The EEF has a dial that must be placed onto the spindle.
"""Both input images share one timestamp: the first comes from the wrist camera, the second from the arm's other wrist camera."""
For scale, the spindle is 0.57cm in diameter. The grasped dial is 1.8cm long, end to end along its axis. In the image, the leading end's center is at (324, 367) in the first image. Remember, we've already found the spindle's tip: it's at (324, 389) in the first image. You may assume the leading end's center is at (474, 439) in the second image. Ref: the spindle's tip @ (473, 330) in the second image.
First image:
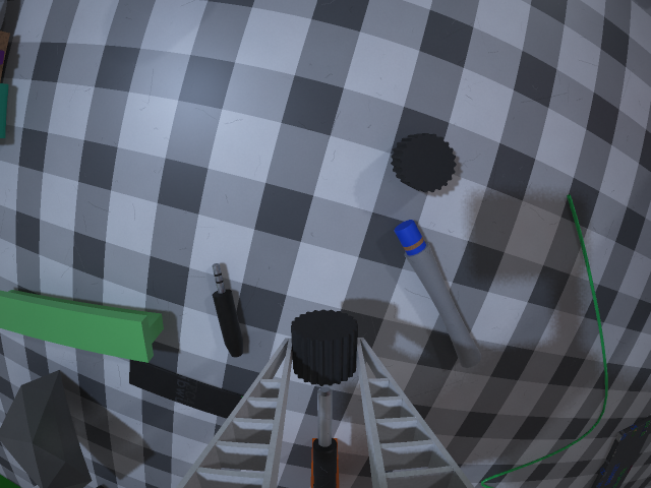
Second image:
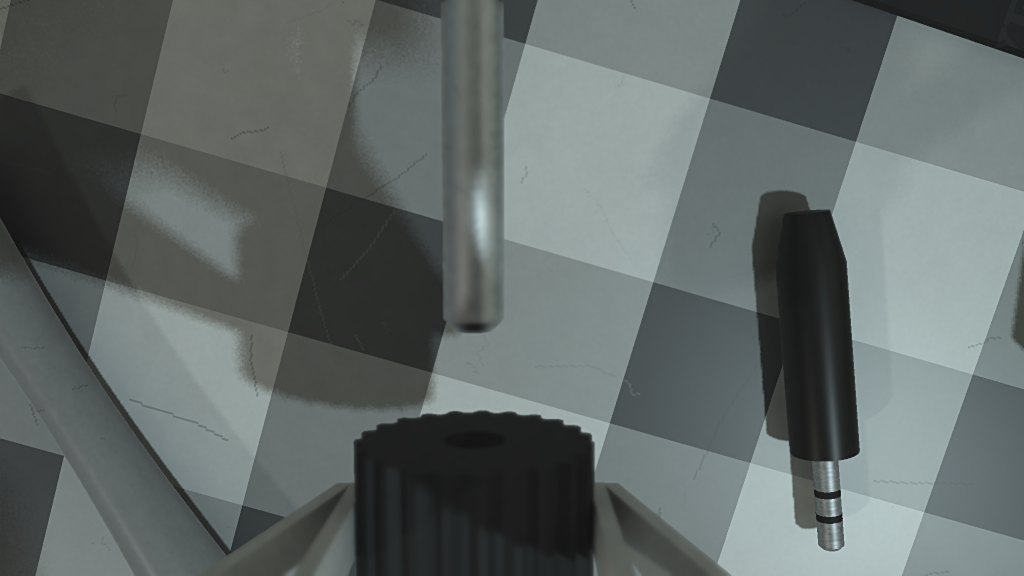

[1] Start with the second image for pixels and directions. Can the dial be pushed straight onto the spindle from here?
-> Yes. It's lined up and straight, so slide it straight on.
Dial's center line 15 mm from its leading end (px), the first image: (324, 331)
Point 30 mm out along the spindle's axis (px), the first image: (324, 320)
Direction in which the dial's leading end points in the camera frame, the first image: [0.01, 0.96, 0.27]
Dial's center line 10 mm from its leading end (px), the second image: (475, 540)
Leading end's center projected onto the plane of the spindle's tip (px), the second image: (473, 330)
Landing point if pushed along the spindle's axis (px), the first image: (324, 389)
